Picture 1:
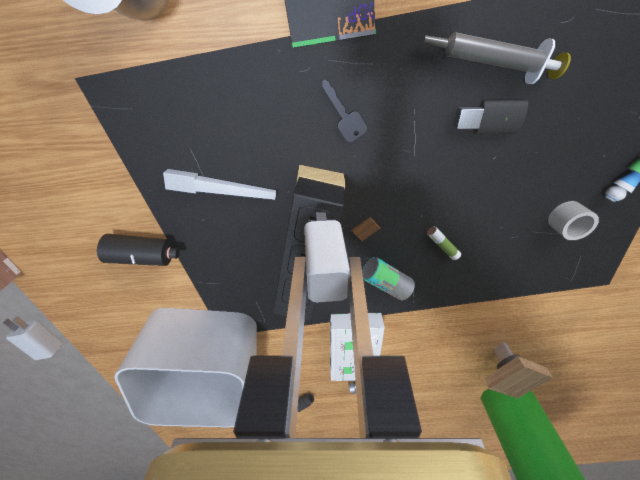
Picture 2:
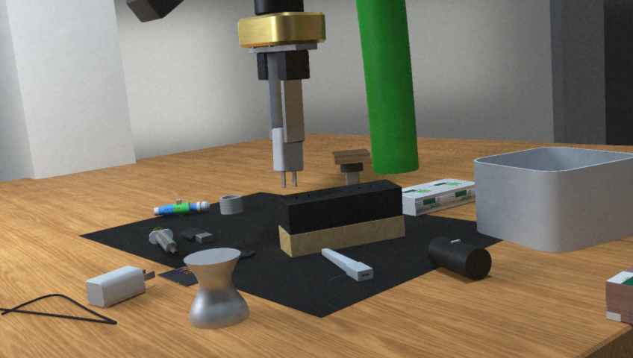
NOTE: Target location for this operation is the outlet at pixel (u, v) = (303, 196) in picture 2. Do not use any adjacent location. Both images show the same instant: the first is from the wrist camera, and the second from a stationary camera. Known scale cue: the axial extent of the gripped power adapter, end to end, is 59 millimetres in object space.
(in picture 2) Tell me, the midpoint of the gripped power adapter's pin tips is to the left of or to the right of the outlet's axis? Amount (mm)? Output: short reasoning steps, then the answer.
Tip at [289, 187], outlet at [303, 196]
Gap along the axis ≈ 11.1 mm
Pushed straight in, it lands at [290, 197]
Its miss has a component of 13.5 px left
Scale that way ≈ 1.0 px/mm
Offset = 13.5 / 1.0 = 13.5 mm
So: left, 13.5 mm

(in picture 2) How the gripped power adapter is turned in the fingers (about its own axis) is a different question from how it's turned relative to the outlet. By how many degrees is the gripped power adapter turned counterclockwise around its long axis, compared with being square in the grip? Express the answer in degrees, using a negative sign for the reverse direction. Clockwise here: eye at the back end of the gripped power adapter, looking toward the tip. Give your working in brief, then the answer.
Across its tip, its midline runs from [283, 187] to [295, 186]
Square in the fingers, that would run from [283, 187] to [295, 186]
So it's rolled about 0°
So: 0

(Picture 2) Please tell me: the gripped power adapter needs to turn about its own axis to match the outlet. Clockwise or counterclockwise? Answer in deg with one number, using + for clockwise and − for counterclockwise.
13

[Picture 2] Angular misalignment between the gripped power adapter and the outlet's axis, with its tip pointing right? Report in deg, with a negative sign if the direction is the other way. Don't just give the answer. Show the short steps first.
Tip at [289, 187]
30 mm back along its center line: [288, 157]
If it were straight, that would be at [287, 157]
The difference has a component of 1.0 px right
At about 1.01 px/mm, that's 1.0 / 1.01 = 1.0 mm
Its back end leans asin(1.0 / 30) = 2° that way, so its tip points left
So: -2

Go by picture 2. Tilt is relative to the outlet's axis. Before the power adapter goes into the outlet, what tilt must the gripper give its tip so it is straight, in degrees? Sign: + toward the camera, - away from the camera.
-10°

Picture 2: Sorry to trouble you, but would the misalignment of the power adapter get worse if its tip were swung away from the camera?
No
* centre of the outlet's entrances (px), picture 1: [312, 226]
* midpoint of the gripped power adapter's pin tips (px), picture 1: [320, 220]
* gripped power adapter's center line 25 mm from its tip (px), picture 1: [323, 245]
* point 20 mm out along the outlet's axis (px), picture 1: [309, 242]
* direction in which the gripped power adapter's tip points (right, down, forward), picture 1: [-0.09, -0.65, 0.76]
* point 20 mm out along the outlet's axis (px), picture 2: [302, 177]
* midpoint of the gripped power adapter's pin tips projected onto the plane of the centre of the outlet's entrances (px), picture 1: [321, 212]

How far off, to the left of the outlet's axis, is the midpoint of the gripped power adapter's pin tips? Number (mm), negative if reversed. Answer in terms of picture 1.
-5.1

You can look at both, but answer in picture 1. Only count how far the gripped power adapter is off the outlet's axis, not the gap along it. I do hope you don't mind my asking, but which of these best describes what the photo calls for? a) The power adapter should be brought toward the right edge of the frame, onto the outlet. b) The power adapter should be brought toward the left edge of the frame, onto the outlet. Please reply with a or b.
b
